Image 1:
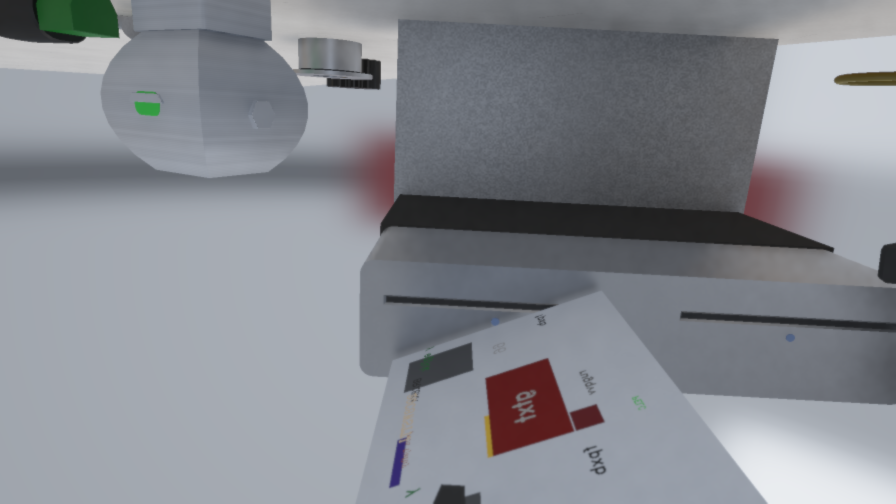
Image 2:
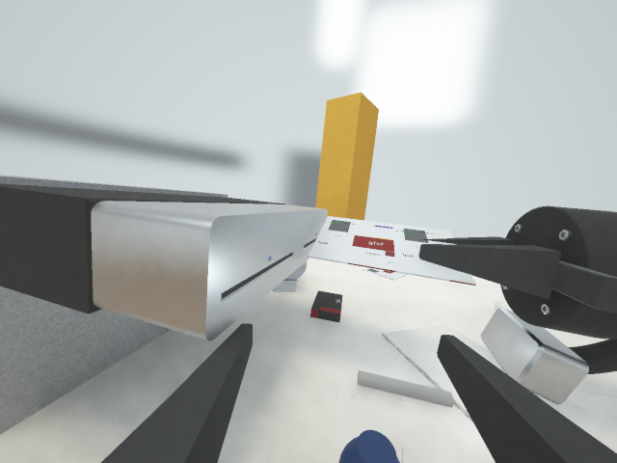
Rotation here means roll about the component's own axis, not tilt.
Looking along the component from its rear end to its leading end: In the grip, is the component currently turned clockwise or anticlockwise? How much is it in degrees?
23° anticlockwise
